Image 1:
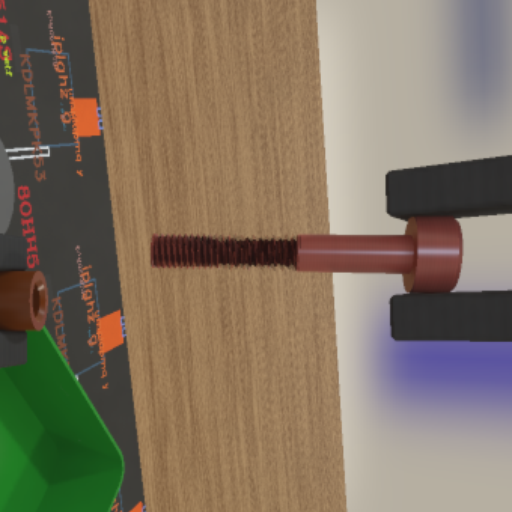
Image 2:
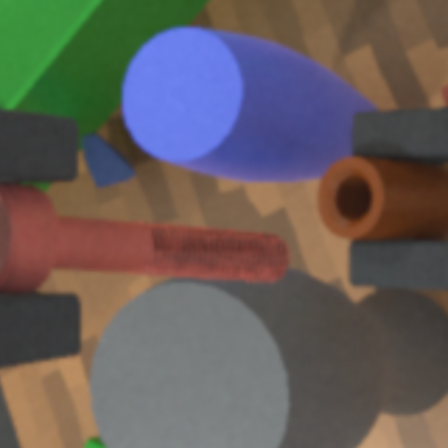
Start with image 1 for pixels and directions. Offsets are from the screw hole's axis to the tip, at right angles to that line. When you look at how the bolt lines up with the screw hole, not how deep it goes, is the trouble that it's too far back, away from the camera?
No
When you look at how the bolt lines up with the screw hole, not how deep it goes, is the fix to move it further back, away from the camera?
Yes
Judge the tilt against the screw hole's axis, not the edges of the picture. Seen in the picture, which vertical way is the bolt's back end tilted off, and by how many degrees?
Down, 2°
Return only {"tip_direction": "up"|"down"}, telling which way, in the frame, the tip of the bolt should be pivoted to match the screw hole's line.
{"tip_direction": "down"}
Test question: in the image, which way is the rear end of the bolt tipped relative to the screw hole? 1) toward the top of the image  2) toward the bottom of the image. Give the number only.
2
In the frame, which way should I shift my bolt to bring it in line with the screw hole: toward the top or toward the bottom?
bottom
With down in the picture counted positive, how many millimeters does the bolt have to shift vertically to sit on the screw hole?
8 mm
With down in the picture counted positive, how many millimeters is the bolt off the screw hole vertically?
-8 mm
